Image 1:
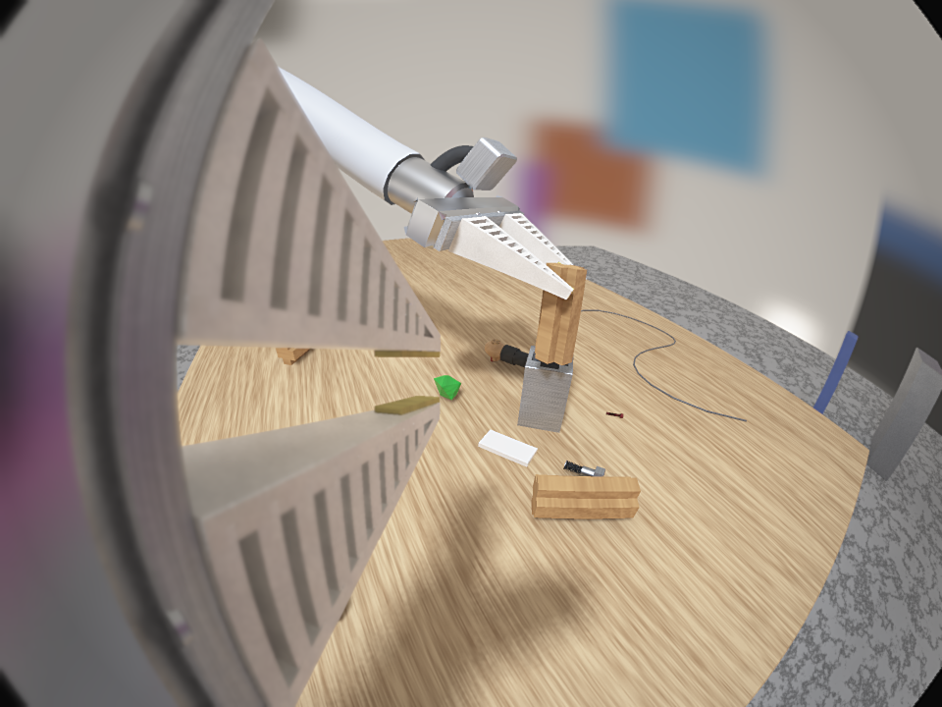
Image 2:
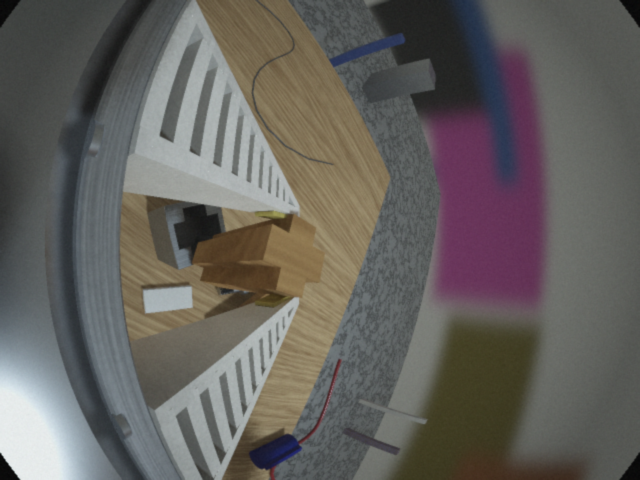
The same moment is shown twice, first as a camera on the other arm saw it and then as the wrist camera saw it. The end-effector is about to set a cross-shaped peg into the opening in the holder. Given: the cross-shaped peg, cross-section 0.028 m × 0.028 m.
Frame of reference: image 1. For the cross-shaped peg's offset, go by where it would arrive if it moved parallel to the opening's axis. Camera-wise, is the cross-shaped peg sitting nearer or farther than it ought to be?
nearer

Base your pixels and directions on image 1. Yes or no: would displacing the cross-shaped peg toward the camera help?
No

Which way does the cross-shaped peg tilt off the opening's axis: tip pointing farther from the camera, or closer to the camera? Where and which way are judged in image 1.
closer

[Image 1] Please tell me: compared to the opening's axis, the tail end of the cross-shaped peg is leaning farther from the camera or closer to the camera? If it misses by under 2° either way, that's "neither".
farther

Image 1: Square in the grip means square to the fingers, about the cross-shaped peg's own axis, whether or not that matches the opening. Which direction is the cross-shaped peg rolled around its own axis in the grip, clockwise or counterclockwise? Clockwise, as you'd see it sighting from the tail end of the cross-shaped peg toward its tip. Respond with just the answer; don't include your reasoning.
clockwise

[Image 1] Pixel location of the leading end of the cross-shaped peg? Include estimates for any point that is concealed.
(552, 357)

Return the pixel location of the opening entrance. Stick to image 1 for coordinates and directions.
(550, 358)

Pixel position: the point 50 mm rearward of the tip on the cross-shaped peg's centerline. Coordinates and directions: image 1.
(562, 293)

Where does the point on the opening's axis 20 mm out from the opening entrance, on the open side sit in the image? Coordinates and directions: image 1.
(554, 337)

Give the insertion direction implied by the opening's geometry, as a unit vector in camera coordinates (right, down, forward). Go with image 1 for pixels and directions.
[-0.03, 0.87, 0.48]

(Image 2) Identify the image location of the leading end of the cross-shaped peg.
(215, 261)

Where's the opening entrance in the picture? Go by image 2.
(198, 230)

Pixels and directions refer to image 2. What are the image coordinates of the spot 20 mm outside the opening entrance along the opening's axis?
(212, 230)

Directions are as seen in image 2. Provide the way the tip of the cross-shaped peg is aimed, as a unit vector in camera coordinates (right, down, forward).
[-0.76, 0.10, 0.65]

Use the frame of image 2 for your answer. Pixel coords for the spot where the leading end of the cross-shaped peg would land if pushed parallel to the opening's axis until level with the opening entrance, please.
(207, 259)

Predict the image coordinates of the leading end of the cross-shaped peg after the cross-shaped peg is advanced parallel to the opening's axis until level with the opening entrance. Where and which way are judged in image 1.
(550, 370)

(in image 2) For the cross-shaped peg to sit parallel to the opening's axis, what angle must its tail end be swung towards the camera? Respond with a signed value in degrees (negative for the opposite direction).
-3
